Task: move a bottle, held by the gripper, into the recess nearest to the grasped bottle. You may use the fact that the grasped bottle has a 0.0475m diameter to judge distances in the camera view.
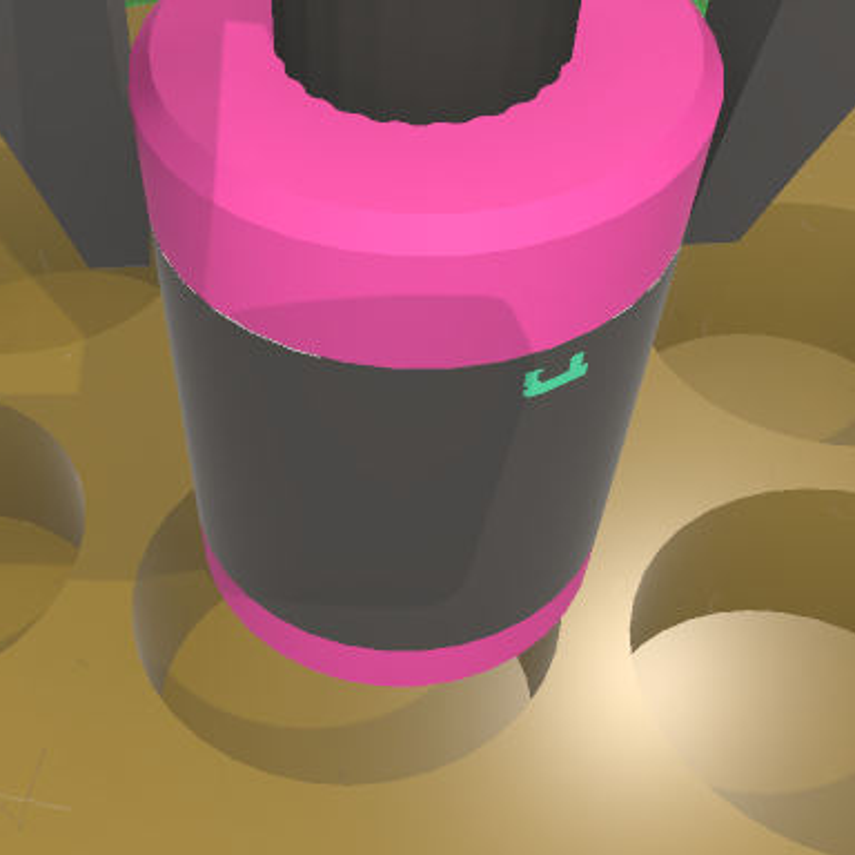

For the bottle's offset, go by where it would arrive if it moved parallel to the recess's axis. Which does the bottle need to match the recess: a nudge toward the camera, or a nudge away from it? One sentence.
It needs a nudge toward the camera.

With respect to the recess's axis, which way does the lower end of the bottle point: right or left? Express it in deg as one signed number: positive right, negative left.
0
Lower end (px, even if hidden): (395, 527)
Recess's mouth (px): (345, 593)
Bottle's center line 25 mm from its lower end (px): (403, 387)
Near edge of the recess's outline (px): (337, 784)
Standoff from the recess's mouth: 13 mm
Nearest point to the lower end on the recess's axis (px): (345, 531)
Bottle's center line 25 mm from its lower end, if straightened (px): (403, 379)
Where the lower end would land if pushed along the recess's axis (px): (392, 589)
